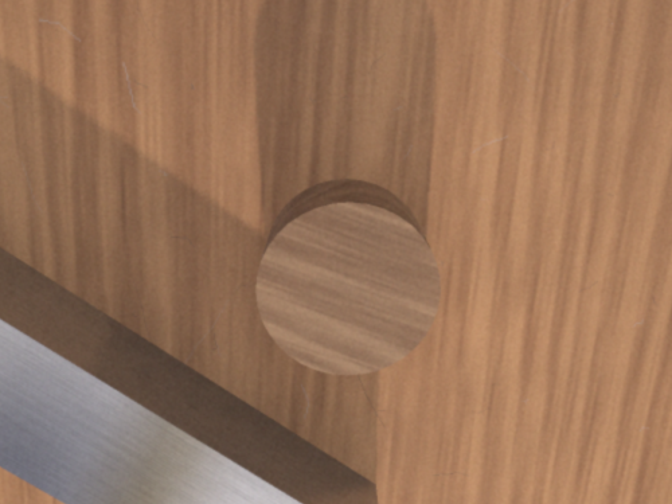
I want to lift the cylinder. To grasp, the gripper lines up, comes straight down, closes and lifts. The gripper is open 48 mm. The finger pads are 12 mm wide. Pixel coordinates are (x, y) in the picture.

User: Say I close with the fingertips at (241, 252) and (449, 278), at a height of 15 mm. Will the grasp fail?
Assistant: No
